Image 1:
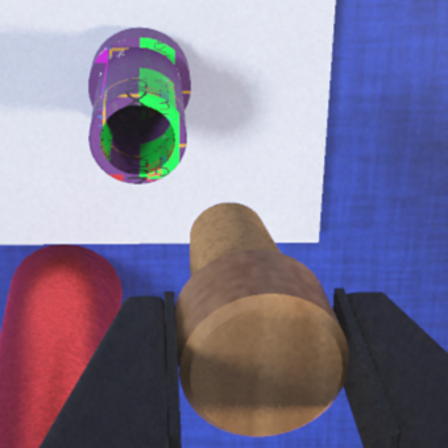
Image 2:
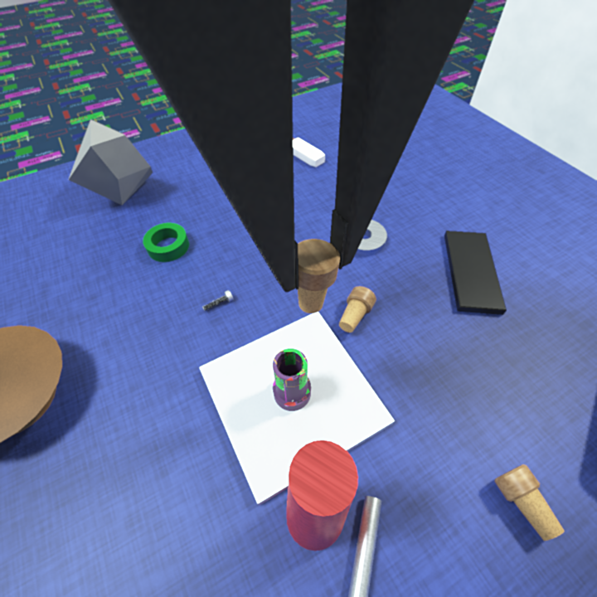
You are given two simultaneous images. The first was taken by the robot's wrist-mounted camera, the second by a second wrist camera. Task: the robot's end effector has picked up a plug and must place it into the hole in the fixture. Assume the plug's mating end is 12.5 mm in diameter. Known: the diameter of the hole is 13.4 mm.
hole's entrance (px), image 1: [137, 140]
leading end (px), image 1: [227, 236]
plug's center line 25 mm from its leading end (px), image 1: [259, 347]
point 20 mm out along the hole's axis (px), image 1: [136, 188]
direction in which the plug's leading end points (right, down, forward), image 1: [-0.05, -0.36, 0.93]
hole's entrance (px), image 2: [290, 363]
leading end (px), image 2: [310, 303]
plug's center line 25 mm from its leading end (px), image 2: [314, 262]
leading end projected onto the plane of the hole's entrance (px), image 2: [309, 349]
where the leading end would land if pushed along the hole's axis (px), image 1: [208, 128]
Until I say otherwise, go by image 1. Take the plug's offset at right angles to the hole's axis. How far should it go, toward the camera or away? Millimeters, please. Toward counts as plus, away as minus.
-1 mm
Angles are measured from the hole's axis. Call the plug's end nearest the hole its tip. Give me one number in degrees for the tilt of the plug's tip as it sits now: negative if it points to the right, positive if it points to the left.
+3°
